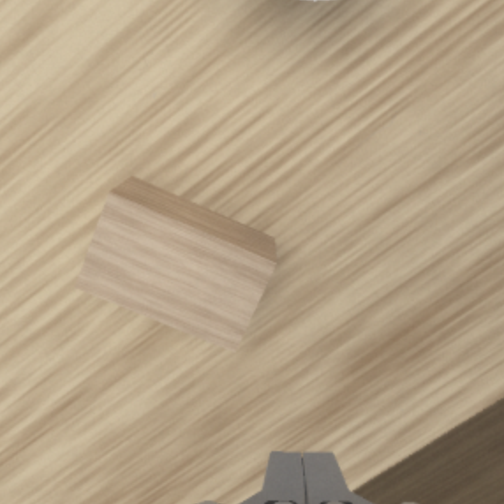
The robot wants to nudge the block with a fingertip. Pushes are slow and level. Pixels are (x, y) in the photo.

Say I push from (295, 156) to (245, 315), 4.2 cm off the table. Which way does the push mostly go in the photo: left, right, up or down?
down

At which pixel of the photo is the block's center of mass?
(181, 261)

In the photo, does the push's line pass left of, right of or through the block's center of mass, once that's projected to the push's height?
Right of it

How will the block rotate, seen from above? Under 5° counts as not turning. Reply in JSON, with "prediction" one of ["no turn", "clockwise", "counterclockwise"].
{"prediction": "clockwise"}
